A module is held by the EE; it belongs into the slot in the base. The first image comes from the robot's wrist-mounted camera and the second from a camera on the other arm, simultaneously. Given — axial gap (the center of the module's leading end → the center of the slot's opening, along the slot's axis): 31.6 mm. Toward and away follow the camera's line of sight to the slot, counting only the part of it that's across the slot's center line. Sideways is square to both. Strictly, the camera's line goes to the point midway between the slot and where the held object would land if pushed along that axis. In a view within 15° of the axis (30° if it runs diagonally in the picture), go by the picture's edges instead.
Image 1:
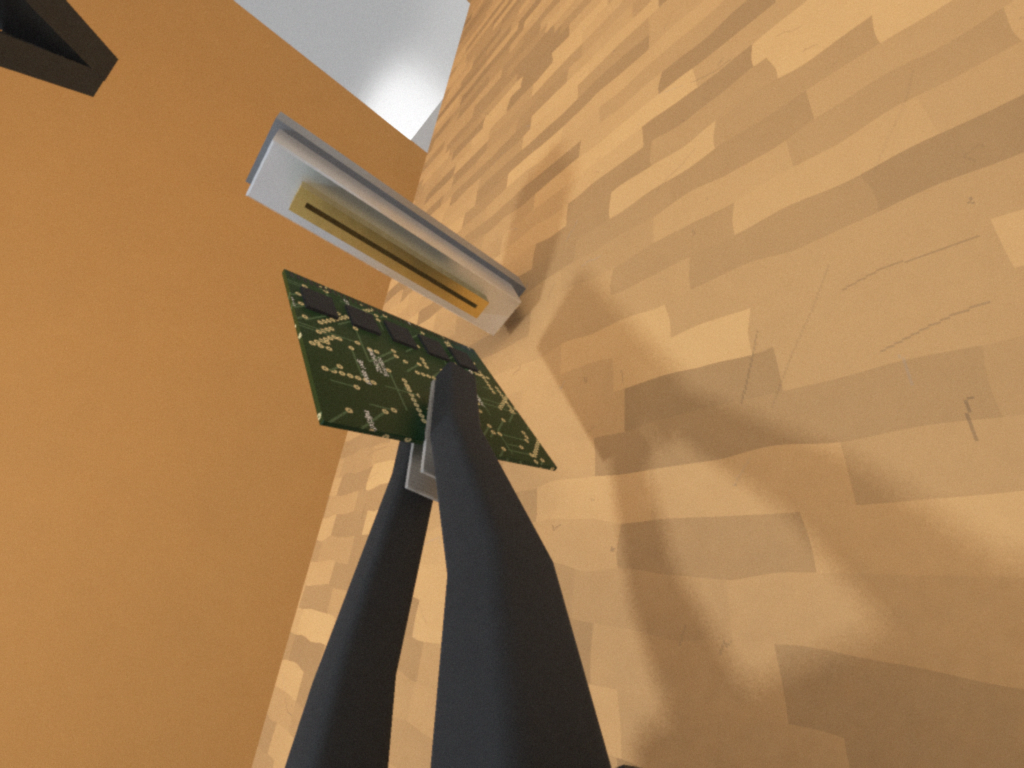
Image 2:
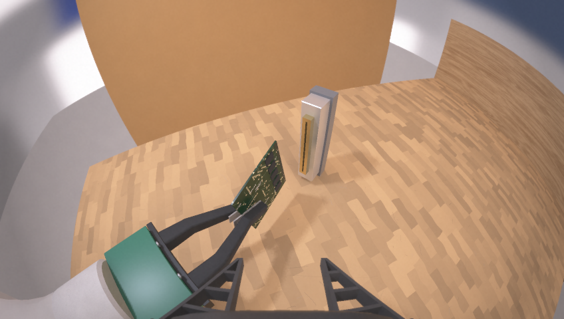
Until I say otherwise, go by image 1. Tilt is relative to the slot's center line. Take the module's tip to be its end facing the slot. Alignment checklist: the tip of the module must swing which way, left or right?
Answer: right
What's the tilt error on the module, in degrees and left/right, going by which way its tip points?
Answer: 11° left
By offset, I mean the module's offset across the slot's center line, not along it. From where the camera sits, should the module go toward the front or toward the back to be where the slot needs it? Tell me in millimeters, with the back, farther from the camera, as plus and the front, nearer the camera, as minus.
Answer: -7 mm
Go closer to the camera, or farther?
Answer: Closer.
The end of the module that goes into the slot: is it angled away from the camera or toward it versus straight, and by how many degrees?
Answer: Toward the camera, 3°
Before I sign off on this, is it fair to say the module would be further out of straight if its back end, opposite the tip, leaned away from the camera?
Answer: Yes
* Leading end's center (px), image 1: (393, 317)
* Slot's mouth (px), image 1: (401, 262)
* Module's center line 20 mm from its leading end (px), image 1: (410, 347)
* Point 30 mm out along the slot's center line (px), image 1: (408, 296)
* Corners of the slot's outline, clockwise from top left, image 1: (310, 204), (475, 303), (472, 307), (307, 209)
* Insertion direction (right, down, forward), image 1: [-0.27, -0.61, 0.74]
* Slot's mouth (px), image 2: (304, 149)
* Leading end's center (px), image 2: (281, 163)
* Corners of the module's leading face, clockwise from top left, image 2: (275, 141), (276, 141), (285, 179), (284, 179)
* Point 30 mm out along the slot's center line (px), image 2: (289, 166)
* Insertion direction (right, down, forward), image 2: [0.58, -0.61, 0.54]
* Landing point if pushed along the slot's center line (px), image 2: (297, 146)
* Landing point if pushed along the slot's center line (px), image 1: (388, 279)
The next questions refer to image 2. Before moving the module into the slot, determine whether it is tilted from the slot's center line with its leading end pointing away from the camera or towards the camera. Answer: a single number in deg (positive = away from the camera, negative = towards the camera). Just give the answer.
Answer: -7
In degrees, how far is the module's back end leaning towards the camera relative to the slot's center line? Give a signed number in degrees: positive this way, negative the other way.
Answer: -7
